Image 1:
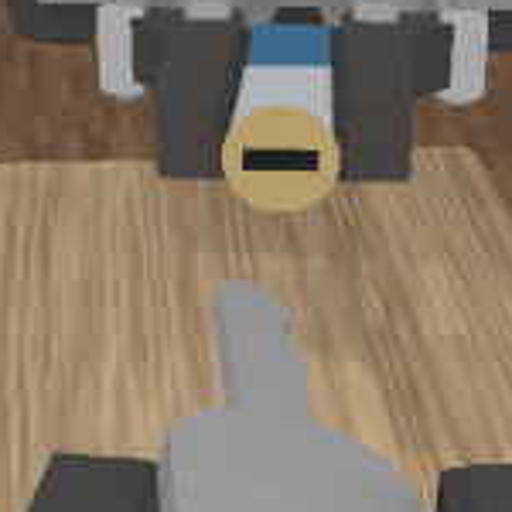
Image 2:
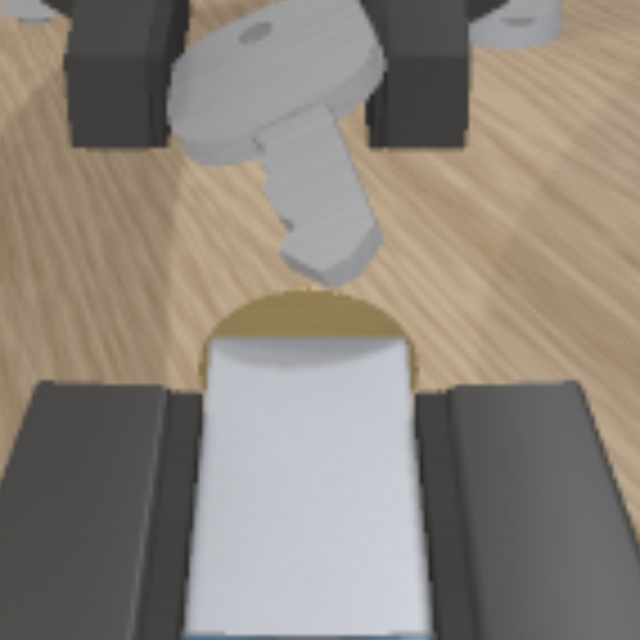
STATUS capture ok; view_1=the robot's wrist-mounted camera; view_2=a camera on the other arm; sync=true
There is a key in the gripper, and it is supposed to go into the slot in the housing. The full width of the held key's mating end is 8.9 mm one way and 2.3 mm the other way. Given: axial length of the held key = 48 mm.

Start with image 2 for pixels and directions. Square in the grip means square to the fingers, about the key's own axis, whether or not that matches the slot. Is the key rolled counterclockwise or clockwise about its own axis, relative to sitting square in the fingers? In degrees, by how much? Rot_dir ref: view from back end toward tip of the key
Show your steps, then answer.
Across its tip, its midline runs from (325, 280) to (354, 267)
Square in the fingers, that would run from (324, 276) to (355, 272)
So it's rolled about 24° clockwise
Answer: 24° clockwise

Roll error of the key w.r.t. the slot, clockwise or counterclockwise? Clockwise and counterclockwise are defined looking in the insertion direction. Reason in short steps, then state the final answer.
Across its tip, its midline runs from (325, 280) to (354, 267)
Matched to the slot, that would run from (324, 276) to (355, 272)
So it's rolled about 24° clockwise
Answer: Clockwise

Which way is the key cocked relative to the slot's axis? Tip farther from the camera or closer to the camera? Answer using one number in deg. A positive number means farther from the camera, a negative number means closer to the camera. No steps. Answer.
0

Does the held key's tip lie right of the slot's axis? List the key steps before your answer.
Tip at (340, 274), slot at (308, 373)
Gap along the axis ≈ 20.6 mm
Pushed straight in, it lands at (345, 441)
Its miss has a component of 35.9 px right
Scale that way ≈ 14.53 px/mm
Offset = 35.9 / 14.53 = 2.5 mm
Answer: Yes

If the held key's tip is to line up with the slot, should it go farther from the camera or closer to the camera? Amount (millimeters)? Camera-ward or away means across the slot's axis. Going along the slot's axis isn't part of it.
6.7 mm closer

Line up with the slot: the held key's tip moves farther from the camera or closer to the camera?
Closer

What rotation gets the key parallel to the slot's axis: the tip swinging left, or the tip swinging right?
Left

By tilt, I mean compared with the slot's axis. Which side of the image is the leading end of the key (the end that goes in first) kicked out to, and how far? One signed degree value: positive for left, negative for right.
-10°

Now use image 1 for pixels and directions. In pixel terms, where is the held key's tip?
(249, 291)

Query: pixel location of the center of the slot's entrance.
(280, 159)

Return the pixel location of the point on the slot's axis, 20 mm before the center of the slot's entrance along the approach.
(273, 237)

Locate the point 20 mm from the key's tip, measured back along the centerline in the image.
(273, 401)

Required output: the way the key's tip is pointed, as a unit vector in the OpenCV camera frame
[-0.15, -0.27, 0.95]

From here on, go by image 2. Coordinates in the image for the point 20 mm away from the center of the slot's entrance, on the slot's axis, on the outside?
(308, 213)

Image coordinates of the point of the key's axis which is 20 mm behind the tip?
(298, 152)

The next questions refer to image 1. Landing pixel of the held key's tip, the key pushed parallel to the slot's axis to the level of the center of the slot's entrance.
(260, 206)
